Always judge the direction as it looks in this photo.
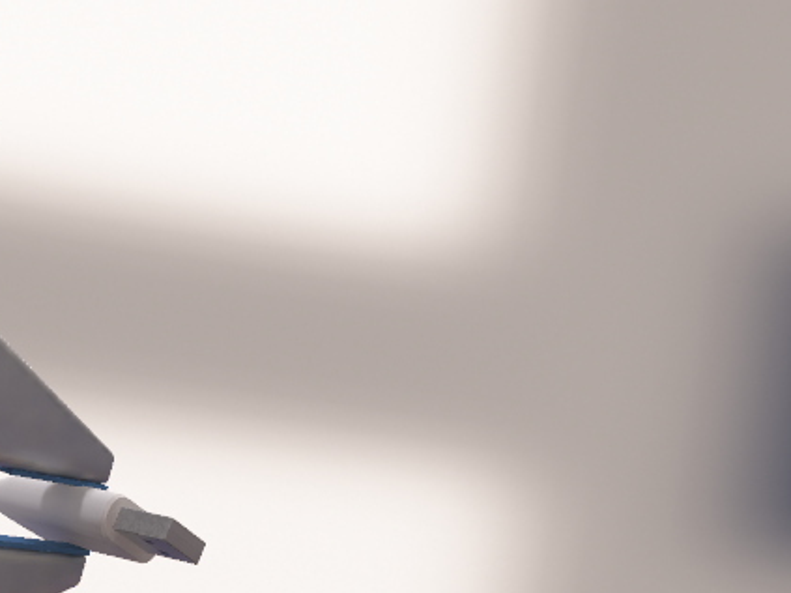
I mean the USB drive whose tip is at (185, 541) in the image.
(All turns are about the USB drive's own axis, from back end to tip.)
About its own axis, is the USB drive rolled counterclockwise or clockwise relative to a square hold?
clockwise
